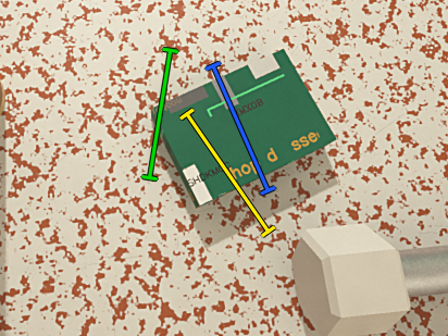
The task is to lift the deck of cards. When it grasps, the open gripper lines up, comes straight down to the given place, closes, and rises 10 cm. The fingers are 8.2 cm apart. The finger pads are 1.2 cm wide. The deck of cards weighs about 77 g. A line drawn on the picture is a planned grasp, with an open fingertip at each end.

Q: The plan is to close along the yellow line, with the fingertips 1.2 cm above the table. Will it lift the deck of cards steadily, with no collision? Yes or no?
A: No
